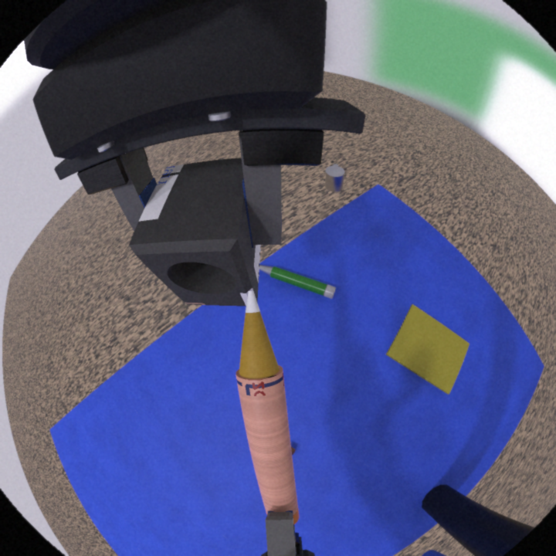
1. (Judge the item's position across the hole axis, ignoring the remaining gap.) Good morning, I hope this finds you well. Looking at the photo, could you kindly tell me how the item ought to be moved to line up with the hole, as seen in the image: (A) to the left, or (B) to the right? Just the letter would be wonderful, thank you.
A
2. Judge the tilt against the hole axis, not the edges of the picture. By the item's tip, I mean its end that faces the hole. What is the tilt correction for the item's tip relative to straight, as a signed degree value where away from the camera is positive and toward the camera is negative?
+21°
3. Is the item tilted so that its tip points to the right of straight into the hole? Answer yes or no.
no
